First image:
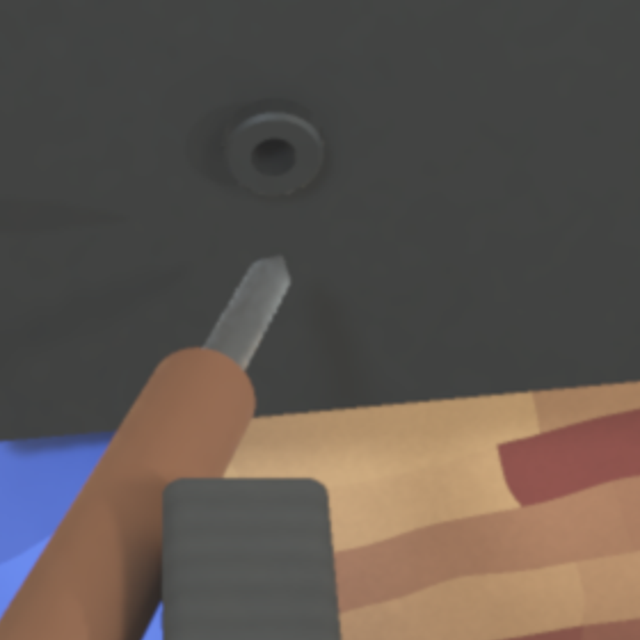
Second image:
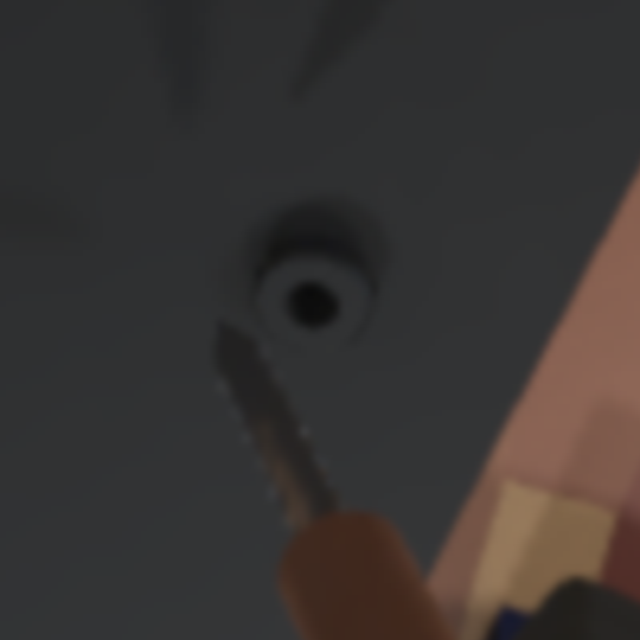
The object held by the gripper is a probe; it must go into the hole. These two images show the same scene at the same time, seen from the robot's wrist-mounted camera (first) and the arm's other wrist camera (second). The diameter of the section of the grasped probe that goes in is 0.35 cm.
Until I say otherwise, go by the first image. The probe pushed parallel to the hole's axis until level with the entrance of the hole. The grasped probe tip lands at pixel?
(276, 213)
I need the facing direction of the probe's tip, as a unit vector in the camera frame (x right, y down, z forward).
[0.24, -0.35, 0.91]
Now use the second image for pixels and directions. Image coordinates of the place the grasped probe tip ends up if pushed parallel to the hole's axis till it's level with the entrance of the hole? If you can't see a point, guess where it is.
(234, 272)
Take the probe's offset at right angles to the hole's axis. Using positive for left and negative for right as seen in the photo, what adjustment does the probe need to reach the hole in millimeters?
-5.8 mm
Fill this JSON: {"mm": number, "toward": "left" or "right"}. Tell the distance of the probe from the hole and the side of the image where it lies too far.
{"mm": 5.8, "toward": "left"}
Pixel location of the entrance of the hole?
(311, 305)
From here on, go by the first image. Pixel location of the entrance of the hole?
(273, 157)
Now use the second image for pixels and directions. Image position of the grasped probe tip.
(221, 323)
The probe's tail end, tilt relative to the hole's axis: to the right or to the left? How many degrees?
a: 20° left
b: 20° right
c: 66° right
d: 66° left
b
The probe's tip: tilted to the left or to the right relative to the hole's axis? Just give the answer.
Left
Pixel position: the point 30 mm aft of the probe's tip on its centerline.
(341, 565)
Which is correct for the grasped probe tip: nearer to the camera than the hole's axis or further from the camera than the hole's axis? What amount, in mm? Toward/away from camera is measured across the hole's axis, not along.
Nearer, 1.2 mm
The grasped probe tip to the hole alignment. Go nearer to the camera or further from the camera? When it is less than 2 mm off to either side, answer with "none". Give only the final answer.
none
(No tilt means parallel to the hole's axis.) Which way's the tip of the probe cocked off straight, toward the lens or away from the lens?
Away
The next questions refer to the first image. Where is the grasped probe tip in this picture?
(279, 258)
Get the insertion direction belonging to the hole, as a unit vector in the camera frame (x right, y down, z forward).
[0.00, -0.62, 0.78]
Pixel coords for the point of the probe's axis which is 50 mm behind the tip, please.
(132, 521)
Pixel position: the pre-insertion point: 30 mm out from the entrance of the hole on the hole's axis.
(290, 389)
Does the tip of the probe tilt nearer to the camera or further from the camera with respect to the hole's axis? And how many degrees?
Further, 18°
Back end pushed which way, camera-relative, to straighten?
Away from the camera.
